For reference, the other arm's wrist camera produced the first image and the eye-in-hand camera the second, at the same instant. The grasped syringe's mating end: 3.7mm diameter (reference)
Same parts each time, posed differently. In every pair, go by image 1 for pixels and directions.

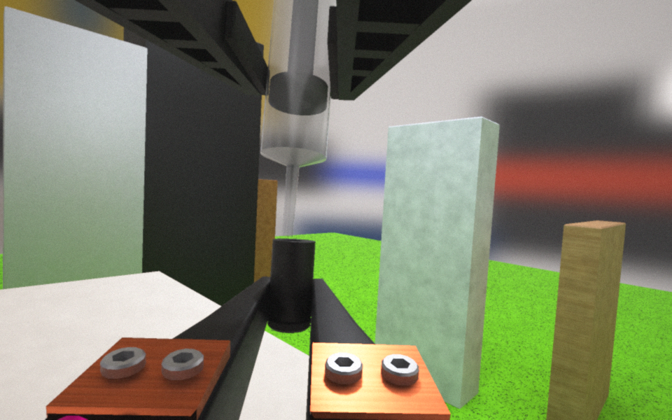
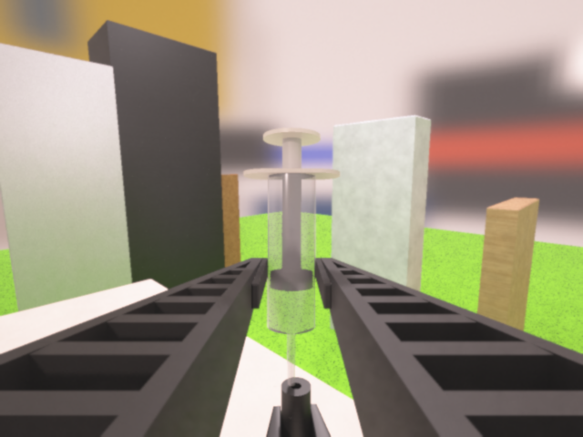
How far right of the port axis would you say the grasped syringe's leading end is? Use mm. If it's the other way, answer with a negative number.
-2.0
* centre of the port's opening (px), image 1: [294, 240]
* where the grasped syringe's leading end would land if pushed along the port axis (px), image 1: [287, 240]

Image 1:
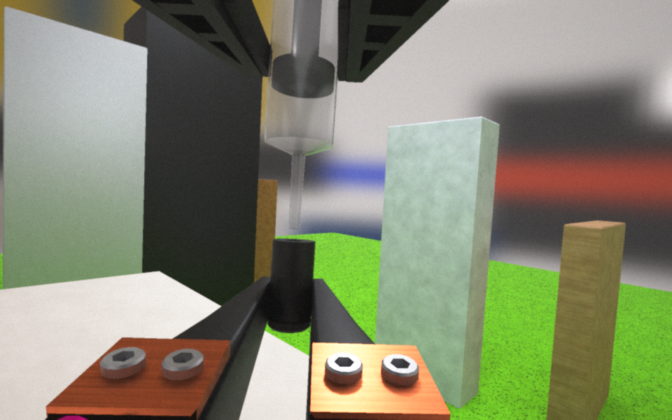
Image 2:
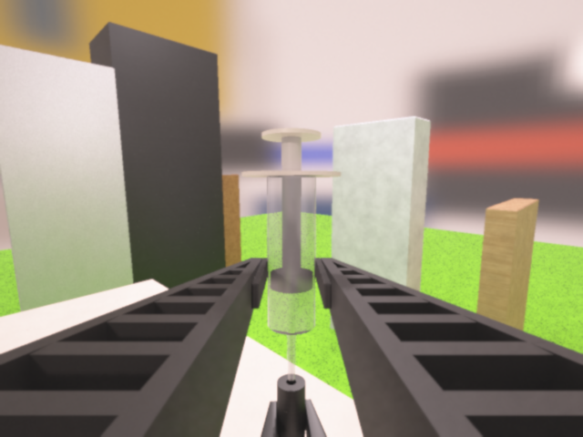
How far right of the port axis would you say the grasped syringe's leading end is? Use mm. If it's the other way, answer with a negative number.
-0.3
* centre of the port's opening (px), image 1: [294, 240]
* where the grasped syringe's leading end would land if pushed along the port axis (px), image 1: [293, 241]

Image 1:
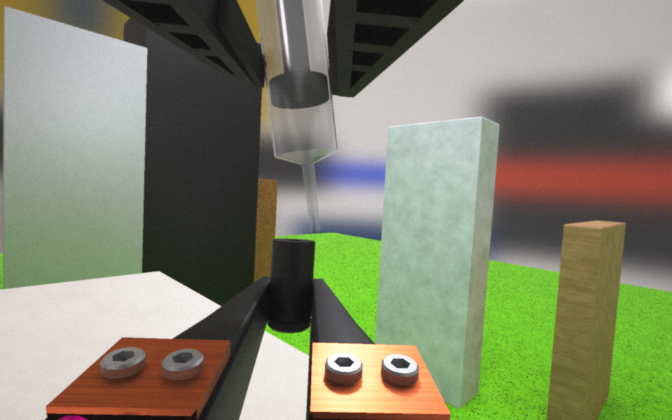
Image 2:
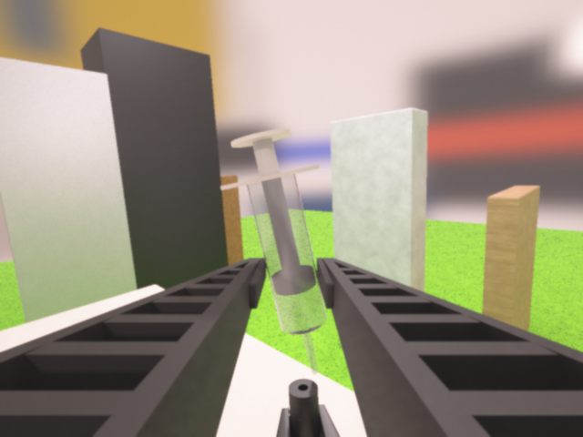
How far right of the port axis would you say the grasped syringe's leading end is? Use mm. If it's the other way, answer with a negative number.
6.1
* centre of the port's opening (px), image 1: [294, 240]
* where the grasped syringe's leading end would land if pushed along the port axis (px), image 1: [314, 240]

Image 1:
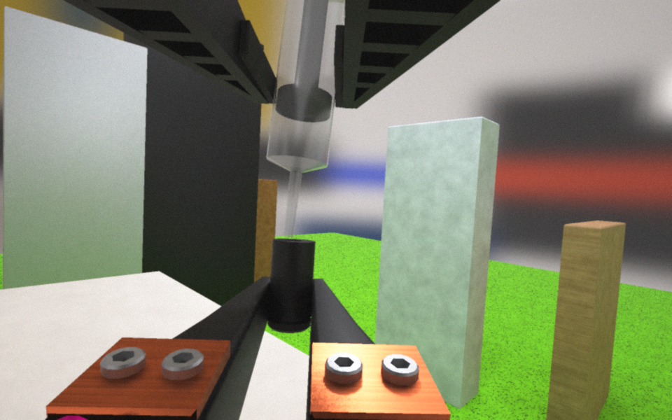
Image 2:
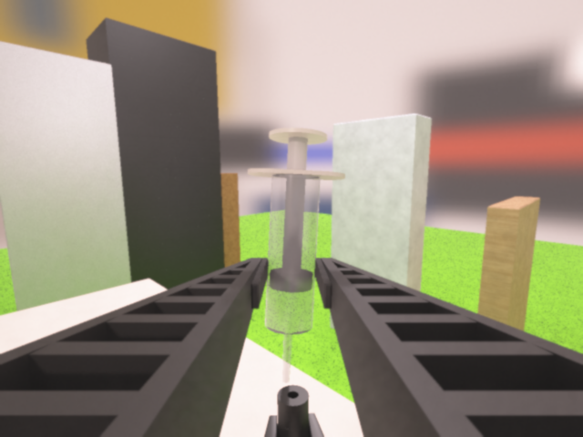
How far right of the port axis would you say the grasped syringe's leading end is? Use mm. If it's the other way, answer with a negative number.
-1.9
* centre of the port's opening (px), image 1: [294, 240]
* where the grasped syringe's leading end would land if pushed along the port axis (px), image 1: [288, 237]
